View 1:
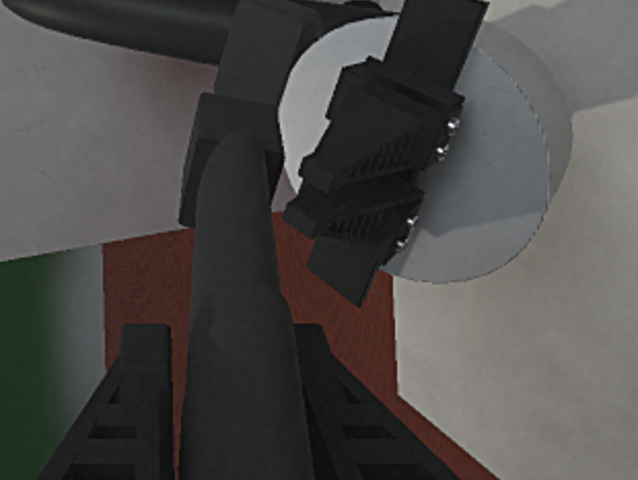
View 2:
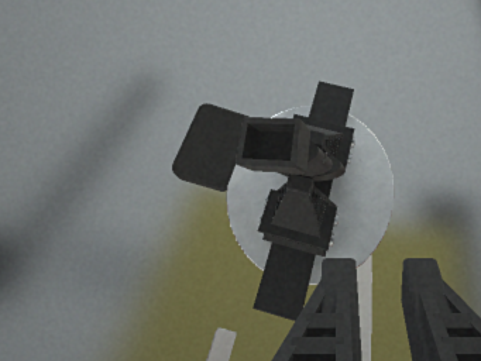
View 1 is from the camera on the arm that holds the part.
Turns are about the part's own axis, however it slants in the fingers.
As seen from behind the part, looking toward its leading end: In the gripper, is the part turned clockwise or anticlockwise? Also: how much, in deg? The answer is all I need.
Clockwise, 9 degrees
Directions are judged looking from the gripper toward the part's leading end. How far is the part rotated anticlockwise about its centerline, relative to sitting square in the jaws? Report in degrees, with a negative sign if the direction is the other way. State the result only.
-9
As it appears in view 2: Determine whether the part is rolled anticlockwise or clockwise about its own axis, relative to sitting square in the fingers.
Anticlockwise
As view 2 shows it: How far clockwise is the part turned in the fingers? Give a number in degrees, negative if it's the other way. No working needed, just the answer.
-9
